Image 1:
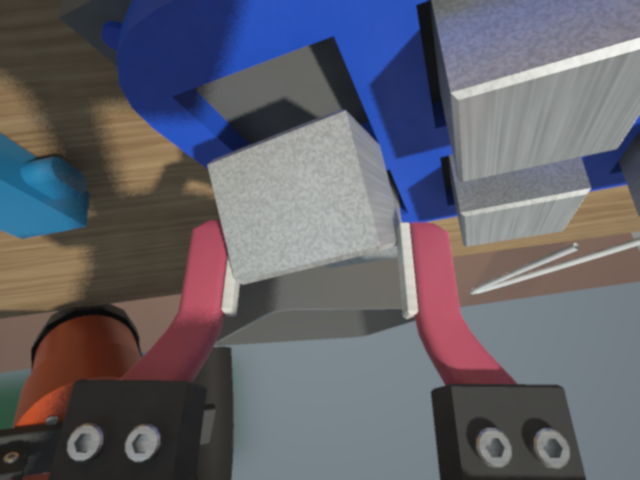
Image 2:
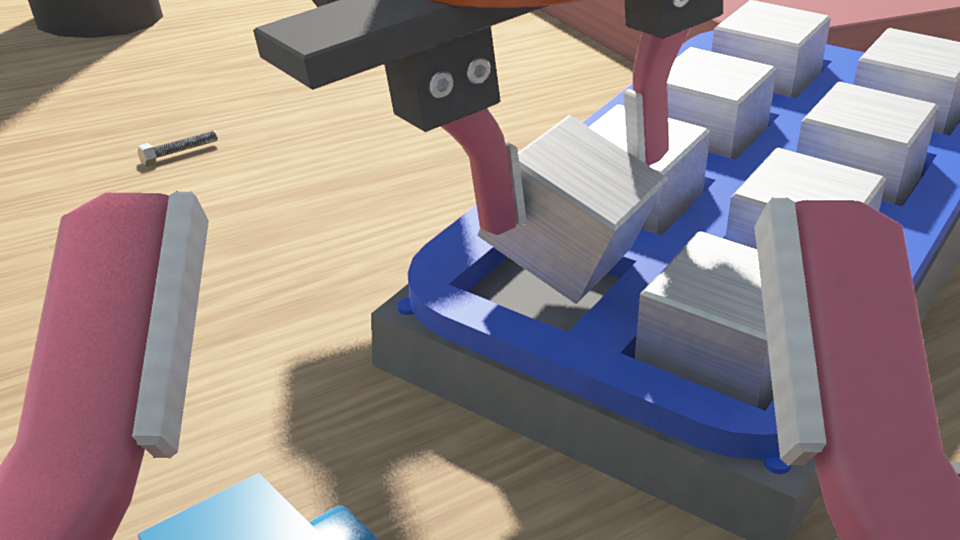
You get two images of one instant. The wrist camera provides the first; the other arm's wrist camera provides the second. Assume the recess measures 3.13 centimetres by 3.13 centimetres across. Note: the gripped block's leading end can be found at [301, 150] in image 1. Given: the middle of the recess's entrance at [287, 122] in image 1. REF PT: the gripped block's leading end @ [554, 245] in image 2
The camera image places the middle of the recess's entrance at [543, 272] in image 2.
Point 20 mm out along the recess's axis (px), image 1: [290, 211]
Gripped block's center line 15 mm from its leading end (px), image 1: [319, 222]
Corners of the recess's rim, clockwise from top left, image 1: [171, 96], [333, 35], [379, 143], [259, 175]
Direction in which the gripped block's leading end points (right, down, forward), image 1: [-0.24, -0.97, 0.03]
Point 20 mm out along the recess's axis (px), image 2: [545, 197]
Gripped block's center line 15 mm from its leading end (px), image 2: [578, 195]
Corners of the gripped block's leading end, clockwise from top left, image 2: [480, 238], [536, 193], [624, 251], [573, 302]
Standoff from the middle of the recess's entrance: 6.5 mm
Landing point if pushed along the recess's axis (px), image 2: [553, 269]
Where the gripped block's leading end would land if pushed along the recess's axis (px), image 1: [300, 122]
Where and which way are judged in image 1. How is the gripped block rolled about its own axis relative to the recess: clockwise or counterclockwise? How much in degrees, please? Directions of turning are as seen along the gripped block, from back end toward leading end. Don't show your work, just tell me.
Counterclockwise, 2°
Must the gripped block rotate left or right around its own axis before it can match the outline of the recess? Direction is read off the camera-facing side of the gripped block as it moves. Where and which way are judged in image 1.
Right
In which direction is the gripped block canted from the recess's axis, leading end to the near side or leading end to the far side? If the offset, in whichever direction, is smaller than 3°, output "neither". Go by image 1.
Near side
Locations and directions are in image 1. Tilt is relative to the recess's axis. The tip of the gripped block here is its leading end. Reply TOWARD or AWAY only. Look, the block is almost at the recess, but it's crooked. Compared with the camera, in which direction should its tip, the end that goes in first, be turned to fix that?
AWAY
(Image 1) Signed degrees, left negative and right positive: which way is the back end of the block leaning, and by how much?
+12°
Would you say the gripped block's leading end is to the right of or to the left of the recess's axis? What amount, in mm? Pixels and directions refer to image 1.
Right, 2.7 mm
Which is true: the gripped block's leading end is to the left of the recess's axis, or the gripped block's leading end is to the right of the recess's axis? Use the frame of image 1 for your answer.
Right
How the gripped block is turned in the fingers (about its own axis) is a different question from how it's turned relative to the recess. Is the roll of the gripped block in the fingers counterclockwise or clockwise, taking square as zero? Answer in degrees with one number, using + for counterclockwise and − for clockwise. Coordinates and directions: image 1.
21
